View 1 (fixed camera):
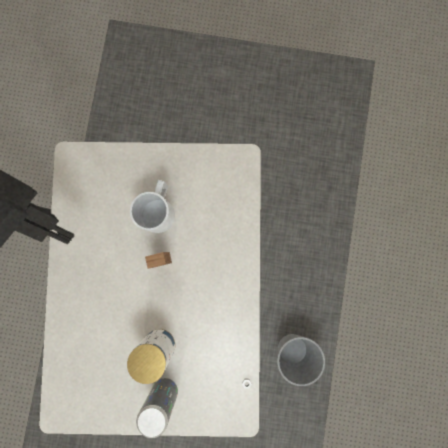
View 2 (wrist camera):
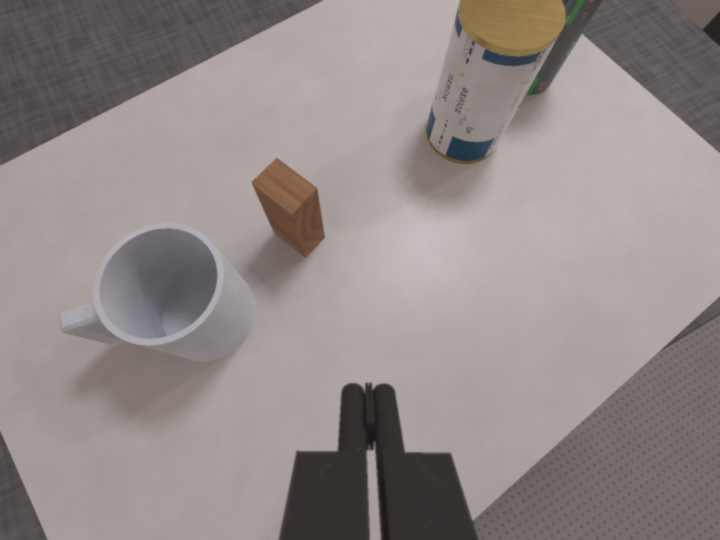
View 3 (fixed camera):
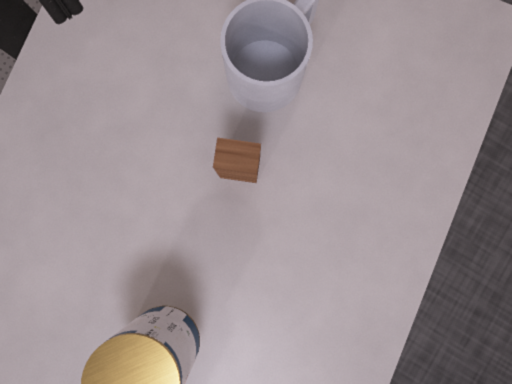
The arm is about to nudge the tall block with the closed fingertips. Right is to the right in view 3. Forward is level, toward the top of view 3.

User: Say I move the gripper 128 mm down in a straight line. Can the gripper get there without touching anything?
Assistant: Yes
